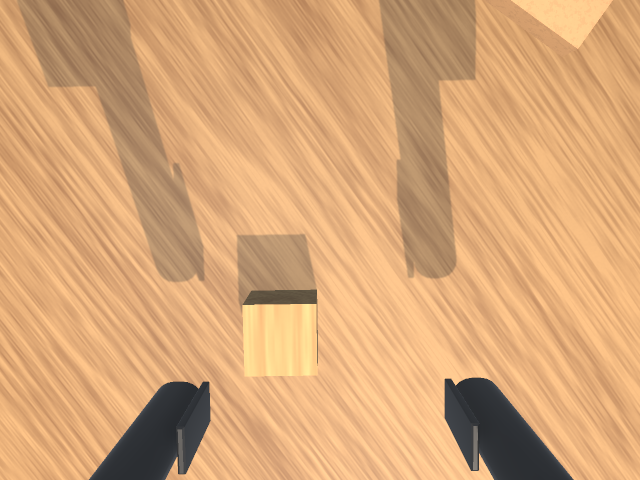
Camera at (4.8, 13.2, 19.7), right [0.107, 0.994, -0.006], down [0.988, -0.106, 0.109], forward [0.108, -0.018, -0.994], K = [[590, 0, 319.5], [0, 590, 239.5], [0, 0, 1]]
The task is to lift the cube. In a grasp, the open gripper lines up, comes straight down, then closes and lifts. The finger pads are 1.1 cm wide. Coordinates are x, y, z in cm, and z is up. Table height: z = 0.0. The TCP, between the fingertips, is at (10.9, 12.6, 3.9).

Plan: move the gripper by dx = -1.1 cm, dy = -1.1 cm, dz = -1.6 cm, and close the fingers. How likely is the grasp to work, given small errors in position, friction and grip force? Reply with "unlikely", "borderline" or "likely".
borderline
